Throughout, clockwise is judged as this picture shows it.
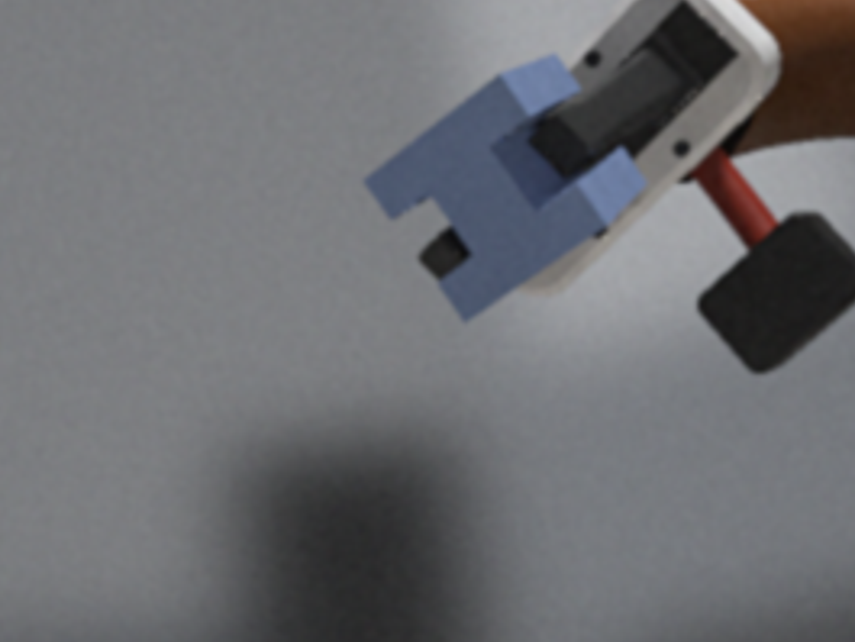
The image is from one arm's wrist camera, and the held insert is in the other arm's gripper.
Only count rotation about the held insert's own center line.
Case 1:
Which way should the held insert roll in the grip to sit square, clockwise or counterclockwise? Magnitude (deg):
Counterclockwise, 10 degrees
